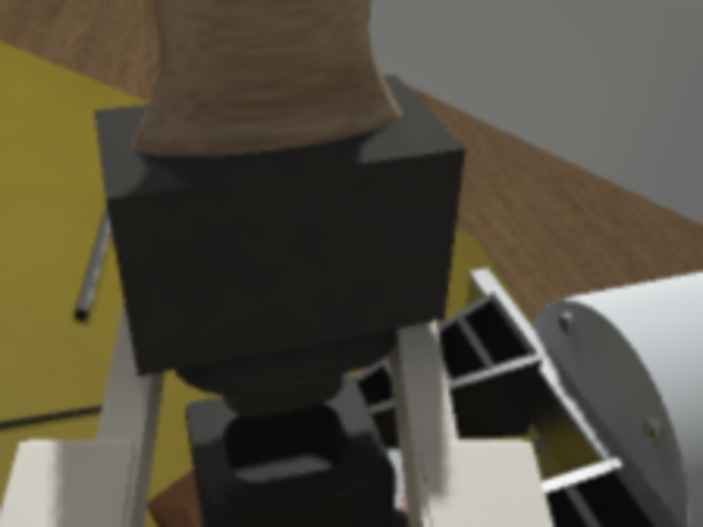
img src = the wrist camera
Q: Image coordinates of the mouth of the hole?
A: (286, 439)

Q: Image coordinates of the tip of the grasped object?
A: (279, 380)

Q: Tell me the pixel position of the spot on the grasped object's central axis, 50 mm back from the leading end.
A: (271, 148)

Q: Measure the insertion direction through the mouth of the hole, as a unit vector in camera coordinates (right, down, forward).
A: [0.01, 0.81, 0.59]

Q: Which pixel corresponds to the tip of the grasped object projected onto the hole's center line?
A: (284, 397)

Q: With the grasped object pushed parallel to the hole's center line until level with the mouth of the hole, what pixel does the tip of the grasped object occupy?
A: (281, 422)

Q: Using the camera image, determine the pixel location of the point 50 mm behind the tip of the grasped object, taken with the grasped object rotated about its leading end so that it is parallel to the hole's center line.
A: (271, 148)

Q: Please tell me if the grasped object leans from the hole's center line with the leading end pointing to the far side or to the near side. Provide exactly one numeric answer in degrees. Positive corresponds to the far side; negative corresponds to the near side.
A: 0

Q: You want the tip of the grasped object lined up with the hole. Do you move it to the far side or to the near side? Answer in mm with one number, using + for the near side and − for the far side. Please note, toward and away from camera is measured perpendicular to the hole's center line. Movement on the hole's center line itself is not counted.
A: 4.6

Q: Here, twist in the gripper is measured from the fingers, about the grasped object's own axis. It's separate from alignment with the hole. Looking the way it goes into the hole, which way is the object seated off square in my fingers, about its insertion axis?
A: Counterclockwise

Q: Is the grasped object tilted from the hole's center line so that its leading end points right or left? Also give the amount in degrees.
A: 0 degrees

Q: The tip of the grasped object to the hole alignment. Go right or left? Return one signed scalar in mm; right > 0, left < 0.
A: 0.8

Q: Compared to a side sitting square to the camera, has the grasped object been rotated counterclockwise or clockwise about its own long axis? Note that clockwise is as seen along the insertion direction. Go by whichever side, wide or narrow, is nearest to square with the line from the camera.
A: Counterclockwise

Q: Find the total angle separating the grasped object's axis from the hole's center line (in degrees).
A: 0 degrees
